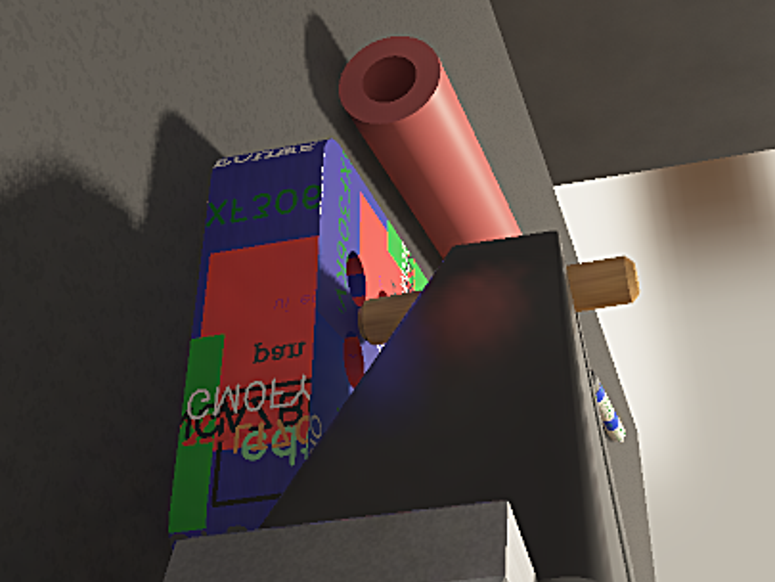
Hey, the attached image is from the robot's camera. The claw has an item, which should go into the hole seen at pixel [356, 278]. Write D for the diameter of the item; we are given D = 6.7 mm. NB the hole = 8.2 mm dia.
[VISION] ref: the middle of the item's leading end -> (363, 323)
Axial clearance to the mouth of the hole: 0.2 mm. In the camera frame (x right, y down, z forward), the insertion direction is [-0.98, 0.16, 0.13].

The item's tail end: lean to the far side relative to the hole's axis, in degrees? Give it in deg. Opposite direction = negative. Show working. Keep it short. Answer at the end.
Tip at (363, 323)
30 mm back along its center line: (567, 289)
If it were straight, that would be at (568, 291)
The difference has a component of 0.3 px to the near side
At about 0.87 px/mm, that's 0.3 / 0.87 = 0.3 mm
Its tail end leans asin(0.3 / 30) = 1° that way, so its tip points to the far side
So: -1
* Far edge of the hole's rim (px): (365, 278)
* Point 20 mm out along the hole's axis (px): (491, 257)
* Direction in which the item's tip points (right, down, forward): [-0.97, 0.17, 0.14]
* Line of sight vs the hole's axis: 72 deg
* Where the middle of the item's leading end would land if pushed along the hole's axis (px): (361, 323)
